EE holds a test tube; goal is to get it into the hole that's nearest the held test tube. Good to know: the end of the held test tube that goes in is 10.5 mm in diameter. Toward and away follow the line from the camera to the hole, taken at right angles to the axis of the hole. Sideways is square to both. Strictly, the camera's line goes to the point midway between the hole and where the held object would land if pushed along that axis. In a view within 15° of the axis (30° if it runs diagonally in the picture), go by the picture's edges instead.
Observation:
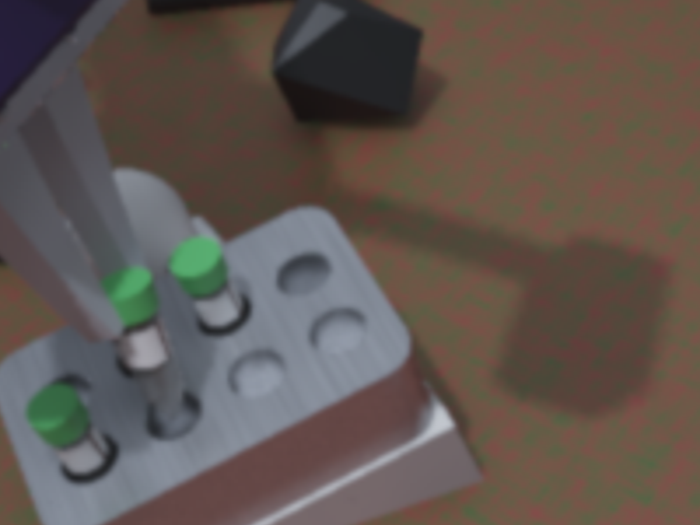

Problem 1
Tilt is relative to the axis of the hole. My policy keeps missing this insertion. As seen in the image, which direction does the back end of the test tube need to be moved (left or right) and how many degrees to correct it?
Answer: Left, 9 degrees
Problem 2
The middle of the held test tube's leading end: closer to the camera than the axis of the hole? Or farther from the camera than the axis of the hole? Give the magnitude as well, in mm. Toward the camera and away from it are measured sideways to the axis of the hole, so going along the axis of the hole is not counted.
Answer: Closer, 2.1 mm
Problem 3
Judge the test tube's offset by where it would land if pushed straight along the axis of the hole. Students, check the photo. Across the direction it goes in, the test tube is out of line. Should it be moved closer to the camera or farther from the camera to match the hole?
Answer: Farther
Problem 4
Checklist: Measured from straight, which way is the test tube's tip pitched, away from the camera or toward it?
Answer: The tip is pitched 13° toward the camera.
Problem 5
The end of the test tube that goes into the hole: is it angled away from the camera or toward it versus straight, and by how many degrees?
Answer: Toward the camera, 13°
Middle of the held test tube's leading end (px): (173, 416)
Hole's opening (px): (172, 415)
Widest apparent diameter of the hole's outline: 59 px
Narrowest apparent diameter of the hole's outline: 44 px
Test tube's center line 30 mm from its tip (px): (134, 313)
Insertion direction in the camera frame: [0.22, 0.54, 0.81]
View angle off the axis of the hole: 43 deg
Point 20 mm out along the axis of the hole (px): (141, 364)
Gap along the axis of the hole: 1.8 mm
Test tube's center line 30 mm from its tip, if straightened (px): (125, 337)
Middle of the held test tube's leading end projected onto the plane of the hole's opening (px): (176, 420)
